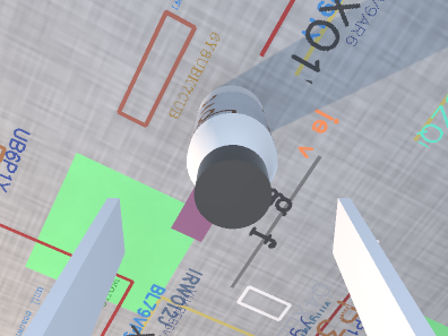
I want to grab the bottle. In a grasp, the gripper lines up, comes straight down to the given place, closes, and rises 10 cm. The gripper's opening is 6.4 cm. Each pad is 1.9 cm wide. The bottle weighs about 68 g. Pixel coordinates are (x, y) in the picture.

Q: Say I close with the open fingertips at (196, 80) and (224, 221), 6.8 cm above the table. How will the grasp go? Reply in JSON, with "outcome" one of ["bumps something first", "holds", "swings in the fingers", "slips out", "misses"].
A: {"outcome": "holds"}
